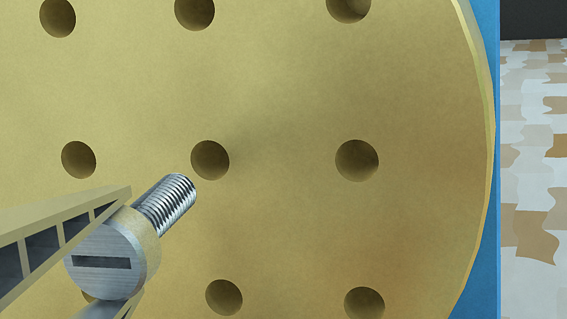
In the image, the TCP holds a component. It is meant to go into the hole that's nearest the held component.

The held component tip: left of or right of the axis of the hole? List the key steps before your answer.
Tip at [178, 190], hole at [209, 160]
Gap along the axis ≈ 17.8 mm
Pushed straight in, it lands at [201, 173]
Its miss has a component of 8.3 px left
Scale that way ≈ 3.01 px/mm
Offset = 8.3 / 3.01 = 2.8 mm
So: Left
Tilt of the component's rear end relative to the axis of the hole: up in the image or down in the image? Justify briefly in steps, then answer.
Tip at [178, 190]
30 mm back along its center line: [132, 233]
If it were straight, that would be at [131, 226]
The difference has a component of 7.1 px down in the image
At about 3.66 px/mm, that's 7.1 / 3.66 = 1.9 mm
Its rear end leans asin(1.9 / 30) = 4° that way, so its tip points up in the image
So: Down
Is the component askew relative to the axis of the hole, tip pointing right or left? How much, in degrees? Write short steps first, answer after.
Tip at [178, 190]
30 mm back along its center line: [132, 233]
If it were straight, that would be at [131, 226]
The difference has a component of 0.7 px right
At about 3.56 px/mm, that's 0.7 / 3.56 = 0.2 mm
Its rear end leans asin(0.2 / 30) = 0° that way
So: 0°
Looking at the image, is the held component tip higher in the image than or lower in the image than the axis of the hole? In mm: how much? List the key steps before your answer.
Tip at [178, 190], hole at [209, 160]
Gap along the axis ≈ 17.8 mm
Pushed straight in, it lands at [201, 173]
Its miss has a component of 13.7 px down in the image
Scale that way ≈ 3.08 px/mm
Offset = 13.7 / 3.08 = 4.4 mm
So: Lower, 4.4 mm
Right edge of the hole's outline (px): [229, 162]
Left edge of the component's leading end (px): [160, 188]
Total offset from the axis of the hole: 5.2 mm
